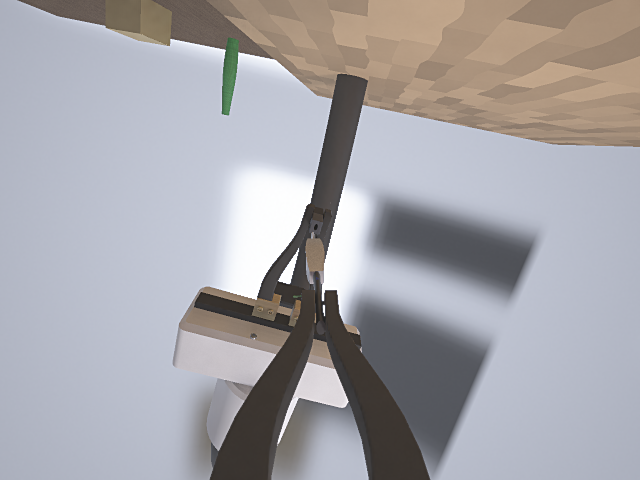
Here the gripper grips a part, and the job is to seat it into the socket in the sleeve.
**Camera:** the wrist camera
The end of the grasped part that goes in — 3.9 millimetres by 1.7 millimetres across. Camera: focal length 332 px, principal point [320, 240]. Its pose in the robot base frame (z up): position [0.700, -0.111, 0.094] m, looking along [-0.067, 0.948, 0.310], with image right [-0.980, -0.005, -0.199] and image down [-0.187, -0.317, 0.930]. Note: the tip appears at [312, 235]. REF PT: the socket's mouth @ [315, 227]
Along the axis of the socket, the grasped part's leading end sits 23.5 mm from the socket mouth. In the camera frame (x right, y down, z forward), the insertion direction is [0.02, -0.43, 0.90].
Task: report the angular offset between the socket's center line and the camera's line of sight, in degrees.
23

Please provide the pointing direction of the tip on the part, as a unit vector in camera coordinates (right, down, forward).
[-0.06, -0.46, 0.89]

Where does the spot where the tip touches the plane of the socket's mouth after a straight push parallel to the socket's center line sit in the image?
[314, 218]

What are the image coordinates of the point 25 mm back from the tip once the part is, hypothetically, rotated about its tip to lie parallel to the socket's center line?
[310, 256]

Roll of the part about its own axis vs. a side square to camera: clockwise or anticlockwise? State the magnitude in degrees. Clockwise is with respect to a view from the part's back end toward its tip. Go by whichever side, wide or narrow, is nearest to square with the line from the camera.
Unclear from this view: probably between 16° clockwise and 25° anticlockwise. I'd look again from closer, or from another side.

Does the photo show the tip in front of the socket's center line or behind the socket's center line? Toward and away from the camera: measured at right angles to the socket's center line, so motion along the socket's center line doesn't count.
In front

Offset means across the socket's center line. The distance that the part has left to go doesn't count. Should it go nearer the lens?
No

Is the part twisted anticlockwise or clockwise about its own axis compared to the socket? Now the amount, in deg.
Hard to tell from this view: somewhere between 0° and 41° anticlockwise. A closer look or another angle would help.

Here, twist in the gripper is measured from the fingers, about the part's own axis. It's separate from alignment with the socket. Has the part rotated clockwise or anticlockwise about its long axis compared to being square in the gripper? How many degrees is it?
Can't tell exactly from this view: somewhere between 17° clockwise and 23° anticlockwise. A closer look or another angle would help.

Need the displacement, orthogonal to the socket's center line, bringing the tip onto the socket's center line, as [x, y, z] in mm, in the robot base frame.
[-1.9, 0.6, 5.1]

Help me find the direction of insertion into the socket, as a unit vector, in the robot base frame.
[0.00, 0.99, -0.12]

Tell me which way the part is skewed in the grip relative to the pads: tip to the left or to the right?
Left

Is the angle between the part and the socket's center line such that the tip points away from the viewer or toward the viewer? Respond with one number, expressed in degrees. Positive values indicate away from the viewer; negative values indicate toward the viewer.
-1

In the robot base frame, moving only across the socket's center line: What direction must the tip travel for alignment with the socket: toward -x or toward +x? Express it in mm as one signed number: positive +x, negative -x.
-1.9

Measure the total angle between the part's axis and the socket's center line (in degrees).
5
